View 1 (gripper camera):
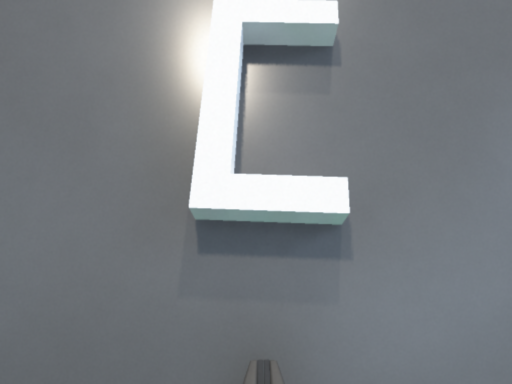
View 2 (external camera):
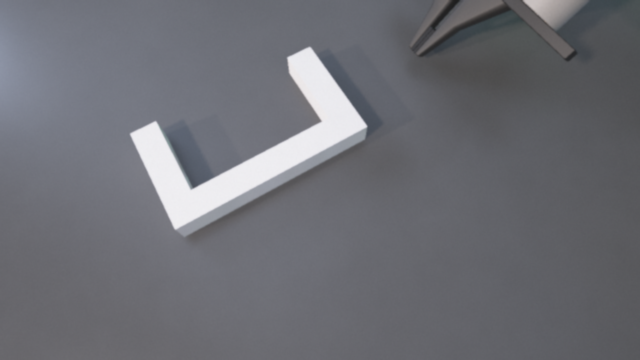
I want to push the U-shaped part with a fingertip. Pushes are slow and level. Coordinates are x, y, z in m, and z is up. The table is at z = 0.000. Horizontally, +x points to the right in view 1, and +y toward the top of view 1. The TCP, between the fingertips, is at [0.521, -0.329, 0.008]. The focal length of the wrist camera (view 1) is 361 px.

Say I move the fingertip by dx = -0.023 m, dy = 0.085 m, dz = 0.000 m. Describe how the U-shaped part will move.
It slides, and turns clockwise by about 10° (seen from above).
